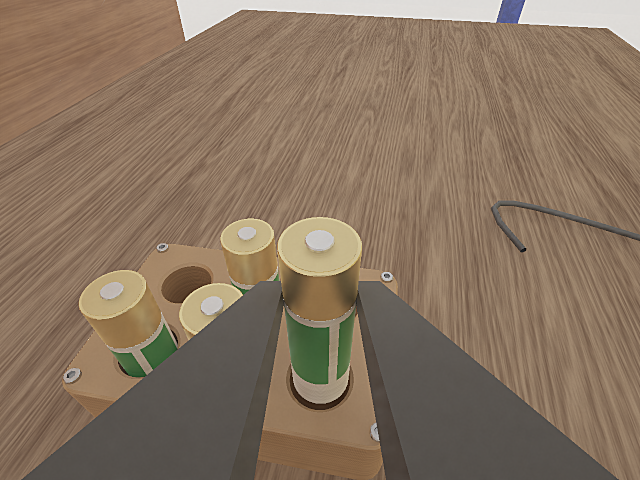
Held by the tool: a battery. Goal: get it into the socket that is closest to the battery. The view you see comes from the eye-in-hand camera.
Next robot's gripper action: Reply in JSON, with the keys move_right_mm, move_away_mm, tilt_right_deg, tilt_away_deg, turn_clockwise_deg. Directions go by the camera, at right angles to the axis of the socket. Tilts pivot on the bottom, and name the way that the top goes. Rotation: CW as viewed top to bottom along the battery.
{"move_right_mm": -0.3, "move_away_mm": -0.5, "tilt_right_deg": 0, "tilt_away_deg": 0, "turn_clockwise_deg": 0}
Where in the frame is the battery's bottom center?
[320, 376]
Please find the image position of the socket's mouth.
[319, 377]
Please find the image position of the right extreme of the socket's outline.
[350, 377]
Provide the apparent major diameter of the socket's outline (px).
61 px
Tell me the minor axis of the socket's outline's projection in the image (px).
58 px
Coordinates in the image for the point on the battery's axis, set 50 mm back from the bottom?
[319, 293]
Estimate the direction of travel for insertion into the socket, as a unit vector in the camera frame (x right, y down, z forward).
[0.00, 0.73, 0.68]
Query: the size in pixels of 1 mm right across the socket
2.6
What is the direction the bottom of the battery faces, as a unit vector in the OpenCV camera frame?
[0.01, 0.73, 0.69]
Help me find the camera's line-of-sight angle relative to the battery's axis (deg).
26°
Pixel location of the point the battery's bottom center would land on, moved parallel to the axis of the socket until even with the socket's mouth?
[320, 376]
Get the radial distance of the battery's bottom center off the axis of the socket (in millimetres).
0.6 mm
